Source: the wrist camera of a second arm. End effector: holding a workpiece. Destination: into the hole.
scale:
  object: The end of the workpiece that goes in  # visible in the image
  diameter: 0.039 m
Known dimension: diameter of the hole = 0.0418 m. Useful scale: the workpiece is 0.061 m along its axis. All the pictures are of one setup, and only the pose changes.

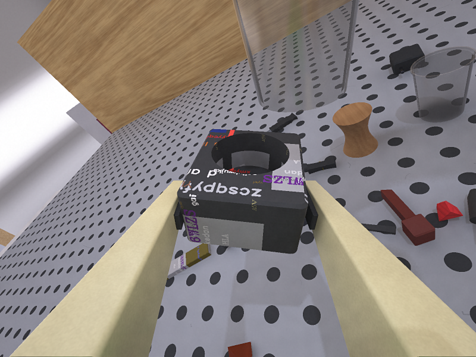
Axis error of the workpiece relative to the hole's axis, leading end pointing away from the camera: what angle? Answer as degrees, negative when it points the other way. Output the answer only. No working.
3.9

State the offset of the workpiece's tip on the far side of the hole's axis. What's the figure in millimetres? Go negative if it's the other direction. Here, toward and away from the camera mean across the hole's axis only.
5.1

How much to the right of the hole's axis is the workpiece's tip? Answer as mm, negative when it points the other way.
22.1

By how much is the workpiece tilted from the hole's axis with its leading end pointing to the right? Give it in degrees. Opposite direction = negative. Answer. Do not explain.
12.0

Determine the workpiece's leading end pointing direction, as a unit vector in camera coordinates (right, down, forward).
[0.23, 0.74, 0.63]

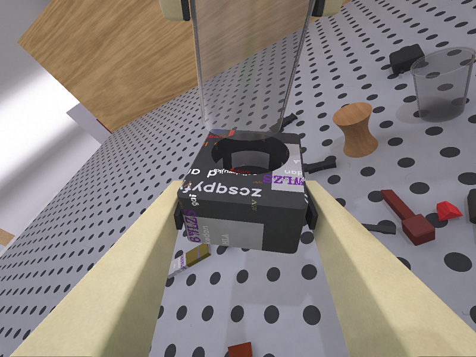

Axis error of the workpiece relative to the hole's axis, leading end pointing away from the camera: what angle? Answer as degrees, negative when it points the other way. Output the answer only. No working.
-0.6

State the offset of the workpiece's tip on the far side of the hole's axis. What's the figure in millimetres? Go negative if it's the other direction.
0.7

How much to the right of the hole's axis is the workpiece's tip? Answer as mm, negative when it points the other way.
-4.6

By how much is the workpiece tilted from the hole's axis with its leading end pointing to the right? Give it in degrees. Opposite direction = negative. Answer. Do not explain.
-4.9

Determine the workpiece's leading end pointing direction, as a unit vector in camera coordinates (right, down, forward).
[-0.07, 0.79, 0.61]

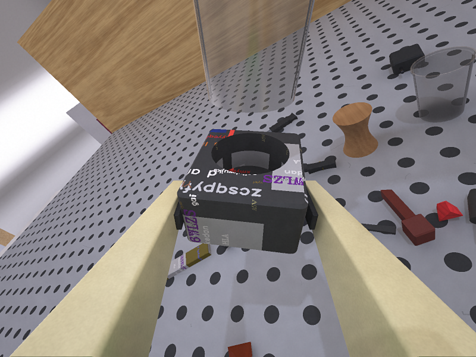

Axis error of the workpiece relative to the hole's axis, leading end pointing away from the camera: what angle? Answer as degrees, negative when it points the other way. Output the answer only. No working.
0.0

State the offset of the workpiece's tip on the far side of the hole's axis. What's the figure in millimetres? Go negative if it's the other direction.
0.0

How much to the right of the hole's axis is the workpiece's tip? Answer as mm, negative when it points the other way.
0.0

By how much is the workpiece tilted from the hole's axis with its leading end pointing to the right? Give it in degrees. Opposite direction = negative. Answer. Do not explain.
0.0

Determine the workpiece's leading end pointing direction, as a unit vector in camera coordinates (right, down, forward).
[0.02, 0.79, 0.62]

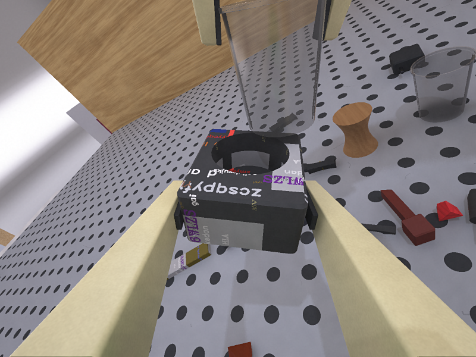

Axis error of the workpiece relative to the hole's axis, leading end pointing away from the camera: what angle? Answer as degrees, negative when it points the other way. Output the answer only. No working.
1.5

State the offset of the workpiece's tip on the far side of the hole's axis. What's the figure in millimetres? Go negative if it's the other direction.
27.1

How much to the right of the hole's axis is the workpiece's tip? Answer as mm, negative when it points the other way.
16.2

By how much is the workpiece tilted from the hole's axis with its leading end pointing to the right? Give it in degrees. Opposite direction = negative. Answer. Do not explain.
9.5

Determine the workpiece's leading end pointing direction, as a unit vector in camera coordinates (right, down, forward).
[0.18, 0.77, 0.61]

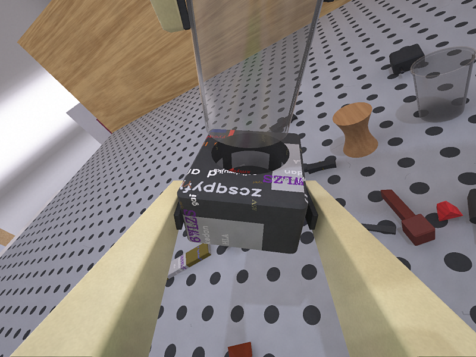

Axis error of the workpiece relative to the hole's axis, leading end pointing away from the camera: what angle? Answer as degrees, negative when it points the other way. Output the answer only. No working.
2.4

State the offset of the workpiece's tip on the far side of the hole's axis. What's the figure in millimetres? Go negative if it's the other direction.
-5.6

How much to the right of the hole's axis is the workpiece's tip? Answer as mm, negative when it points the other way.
-1.9

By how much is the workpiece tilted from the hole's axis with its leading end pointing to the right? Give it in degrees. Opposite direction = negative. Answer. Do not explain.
-2.4

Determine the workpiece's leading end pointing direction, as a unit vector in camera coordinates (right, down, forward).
[-0.03, 0.76, 0.65]

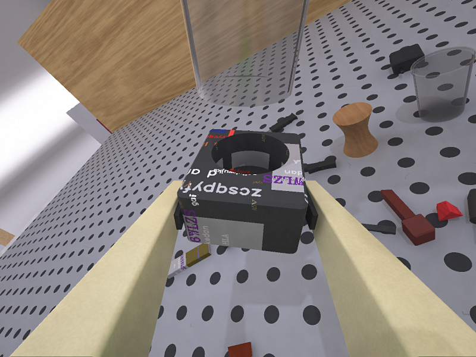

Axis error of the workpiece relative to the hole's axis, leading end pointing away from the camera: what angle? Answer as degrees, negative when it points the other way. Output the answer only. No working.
0.0

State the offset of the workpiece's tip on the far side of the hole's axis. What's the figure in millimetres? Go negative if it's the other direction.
-7.7

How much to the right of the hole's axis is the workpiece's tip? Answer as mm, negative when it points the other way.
-3.0

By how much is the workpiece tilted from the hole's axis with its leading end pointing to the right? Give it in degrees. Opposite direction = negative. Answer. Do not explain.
0.0

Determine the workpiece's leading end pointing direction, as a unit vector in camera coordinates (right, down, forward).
[0.02, 0.79, 0.62]

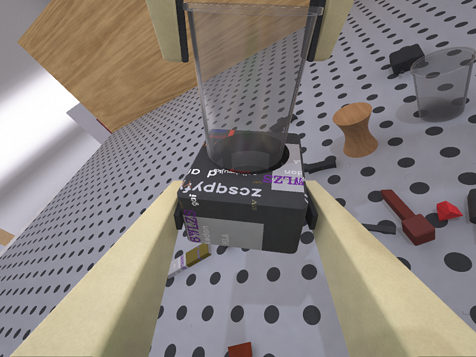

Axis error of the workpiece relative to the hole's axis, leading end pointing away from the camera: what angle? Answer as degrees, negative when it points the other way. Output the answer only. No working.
-0.3

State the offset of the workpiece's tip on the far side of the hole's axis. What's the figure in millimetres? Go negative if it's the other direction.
-2.6

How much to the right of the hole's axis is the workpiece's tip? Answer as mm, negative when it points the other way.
-2.9

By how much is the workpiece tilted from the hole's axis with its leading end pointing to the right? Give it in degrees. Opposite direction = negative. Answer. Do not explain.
-2.4

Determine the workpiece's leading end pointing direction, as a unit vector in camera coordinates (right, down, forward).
[-0.03, 0.79, 0.62]

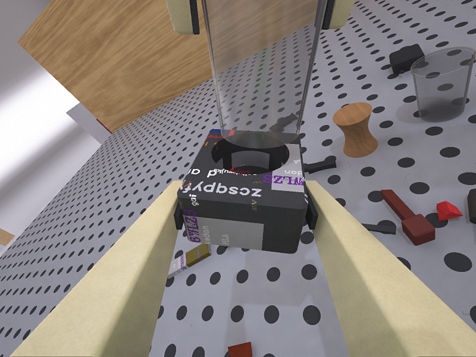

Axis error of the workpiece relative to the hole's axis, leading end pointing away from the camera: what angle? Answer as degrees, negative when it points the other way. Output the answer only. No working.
-2.6

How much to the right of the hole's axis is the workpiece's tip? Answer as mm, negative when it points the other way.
4.5

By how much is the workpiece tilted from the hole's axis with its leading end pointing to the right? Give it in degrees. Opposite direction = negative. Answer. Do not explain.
1.0

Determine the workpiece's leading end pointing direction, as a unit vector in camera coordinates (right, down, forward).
[0.03, 0.81, 0.58]
